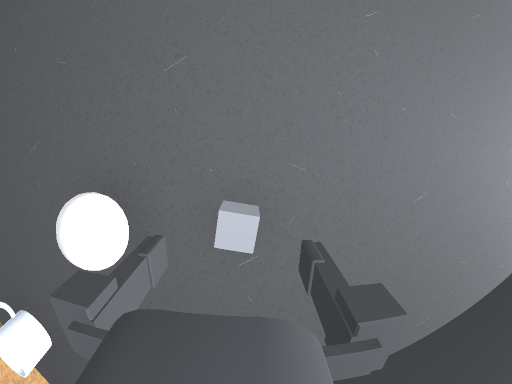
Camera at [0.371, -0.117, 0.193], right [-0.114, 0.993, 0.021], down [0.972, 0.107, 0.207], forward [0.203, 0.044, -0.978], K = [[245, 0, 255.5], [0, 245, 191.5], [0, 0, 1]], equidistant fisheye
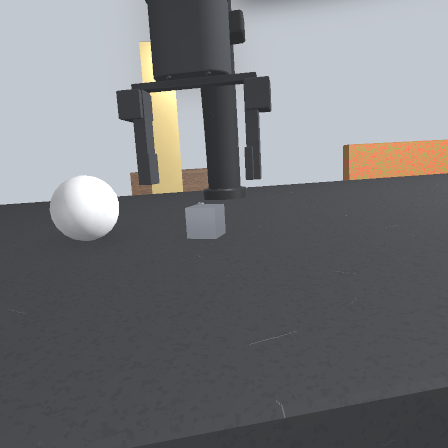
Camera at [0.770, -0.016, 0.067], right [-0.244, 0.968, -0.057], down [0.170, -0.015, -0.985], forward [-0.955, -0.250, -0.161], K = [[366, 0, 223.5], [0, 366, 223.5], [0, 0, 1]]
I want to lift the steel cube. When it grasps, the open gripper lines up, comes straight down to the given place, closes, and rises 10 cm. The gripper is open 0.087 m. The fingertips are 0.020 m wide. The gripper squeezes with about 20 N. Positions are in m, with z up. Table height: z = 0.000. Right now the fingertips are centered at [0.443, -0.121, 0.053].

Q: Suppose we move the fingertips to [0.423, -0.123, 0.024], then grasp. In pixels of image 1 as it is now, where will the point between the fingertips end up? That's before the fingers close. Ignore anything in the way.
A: [235, 212]

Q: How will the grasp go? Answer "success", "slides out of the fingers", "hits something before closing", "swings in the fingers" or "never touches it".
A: success

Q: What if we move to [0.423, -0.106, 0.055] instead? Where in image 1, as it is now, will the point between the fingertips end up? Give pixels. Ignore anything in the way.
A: [260, 230]

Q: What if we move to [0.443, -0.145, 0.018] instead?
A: [204, 231]

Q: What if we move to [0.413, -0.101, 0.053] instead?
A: [269, 214]

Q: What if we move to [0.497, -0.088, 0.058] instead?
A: [273, 326]
